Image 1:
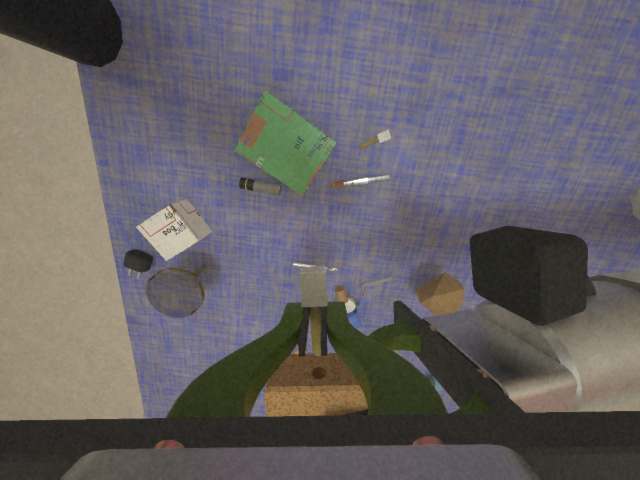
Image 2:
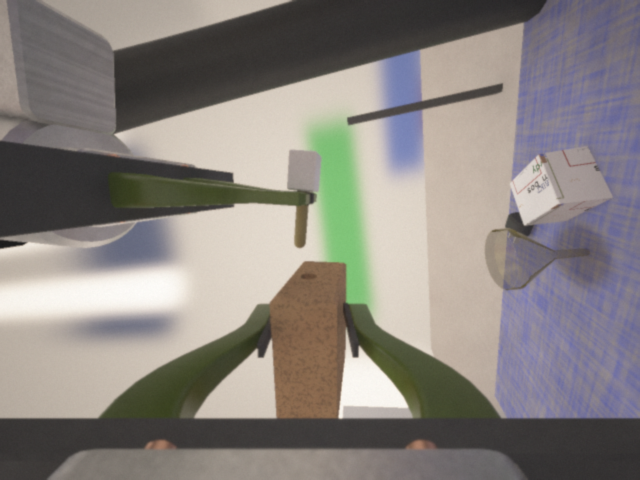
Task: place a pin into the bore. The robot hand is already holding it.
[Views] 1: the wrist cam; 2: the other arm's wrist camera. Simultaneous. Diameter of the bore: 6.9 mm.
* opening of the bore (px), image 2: (308, 276)
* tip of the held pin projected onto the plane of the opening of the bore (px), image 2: (300, 276)
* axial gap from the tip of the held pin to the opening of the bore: 11.8 mm
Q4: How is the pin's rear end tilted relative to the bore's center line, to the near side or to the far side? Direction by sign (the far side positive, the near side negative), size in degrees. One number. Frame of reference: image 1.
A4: 5
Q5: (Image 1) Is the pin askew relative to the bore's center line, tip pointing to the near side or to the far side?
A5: near side
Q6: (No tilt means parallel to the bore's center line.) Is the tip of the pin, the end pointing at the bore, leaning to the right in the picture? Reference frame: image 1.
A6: Yes
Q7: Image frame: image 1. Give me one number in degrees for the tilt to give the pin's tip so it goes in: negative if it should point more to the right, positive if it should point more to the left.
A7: +2°
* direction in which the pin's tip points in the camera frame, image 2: [-0.09, 0.98, 0.18]
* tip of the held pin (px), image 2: (299, 248)
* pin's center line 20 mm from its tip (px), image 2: (303, 198)
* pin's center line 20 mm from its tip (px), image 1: (315, 309)
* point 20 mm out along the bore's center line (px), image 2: (307, 228)
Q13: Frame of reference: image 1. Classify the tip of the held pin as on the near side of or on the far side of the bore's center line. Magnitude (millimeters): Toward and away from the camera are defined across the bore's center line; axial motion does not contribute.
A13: 3.5 mm to the near side
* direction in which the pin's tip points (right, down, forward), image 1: [0.05, 0.99, 0.11]
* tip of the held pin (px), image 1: (318, 355)
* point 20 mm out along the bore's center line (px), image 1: (317, 332)
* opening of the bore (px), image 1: (318, 372)
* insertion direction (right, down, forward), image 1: [0.02, 0.98, 0.20]
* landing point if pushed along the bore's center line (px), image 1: (319, 379)
